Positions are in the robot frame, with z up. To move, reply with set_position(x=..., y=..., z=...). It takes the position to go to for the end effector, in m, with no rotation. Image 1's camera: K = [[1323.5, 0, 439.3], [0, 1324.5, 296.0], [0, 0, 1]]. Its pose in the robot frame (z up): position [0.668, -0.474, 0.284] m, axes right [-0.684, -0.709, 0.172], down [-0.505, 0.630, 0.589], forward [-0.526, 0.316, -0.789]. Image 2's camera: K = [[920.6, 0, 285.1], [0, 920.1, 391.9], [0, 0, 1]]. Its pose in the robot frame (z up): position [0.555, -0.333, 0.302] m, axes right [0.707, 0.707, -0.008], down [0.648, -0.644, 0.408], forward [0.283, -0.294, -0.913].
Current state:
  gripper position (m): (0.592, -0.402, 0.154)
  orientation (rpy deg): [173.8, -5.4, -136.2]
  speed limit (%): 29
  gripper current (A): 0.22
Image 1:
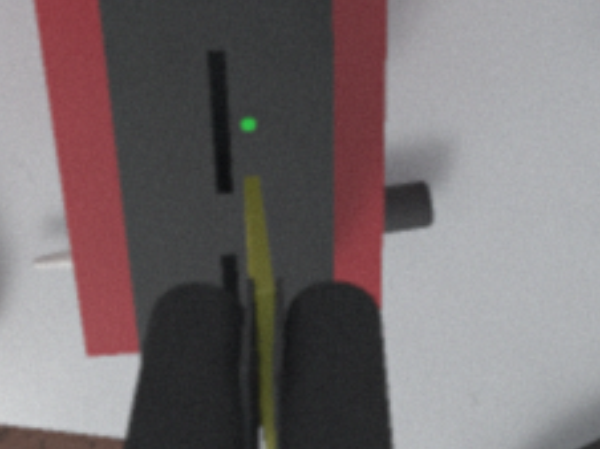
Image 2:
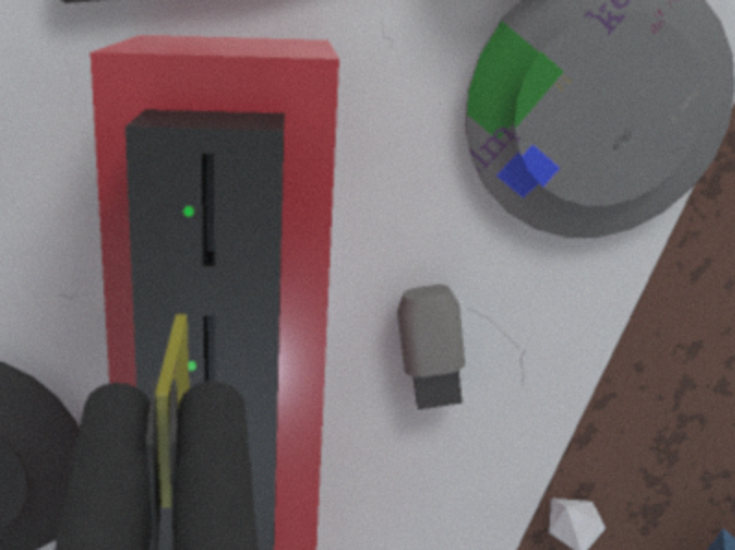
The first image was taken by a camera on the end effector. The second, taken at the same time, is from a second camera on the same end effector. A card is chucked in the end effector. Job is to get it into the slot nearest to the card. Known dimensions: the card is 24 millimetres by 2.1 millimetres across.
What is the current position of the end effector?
(0.592, -0.402, 0.154)

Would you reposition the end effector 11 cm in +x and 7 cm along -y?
set_position(x=0.702, y=-0.472, z=0.154)

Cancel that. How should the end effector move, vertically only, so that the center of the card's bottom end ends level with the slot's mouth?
set_position(x=0.592, y=-0.402, z=0.132)
